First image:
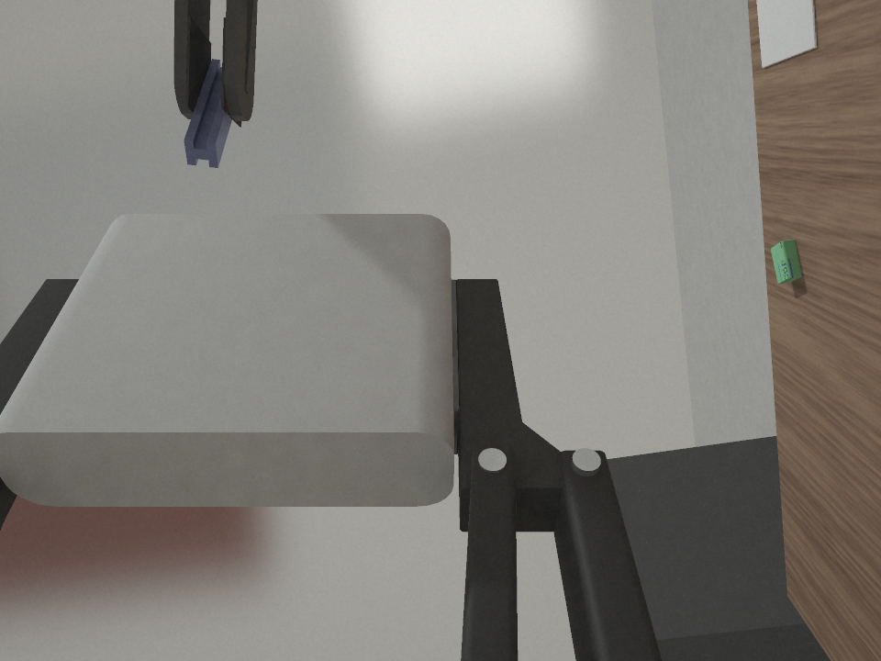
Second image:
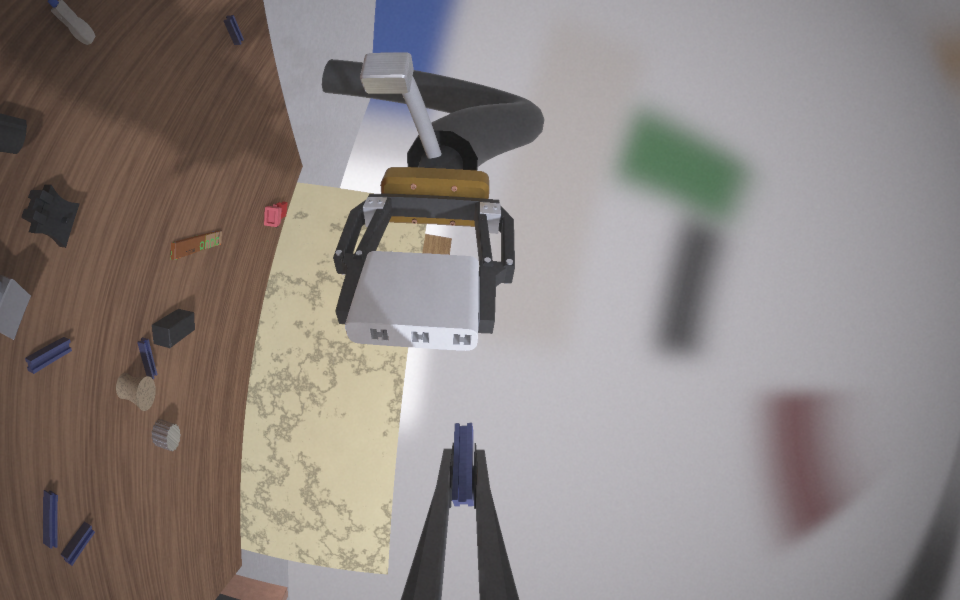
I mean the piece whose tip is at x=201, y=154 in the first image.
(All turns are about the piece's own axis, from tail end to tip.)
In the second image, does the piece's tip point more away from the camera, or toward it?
Away

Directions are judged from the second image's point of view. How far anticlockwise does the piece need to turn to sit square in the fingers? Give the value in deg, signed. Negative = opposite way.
-7
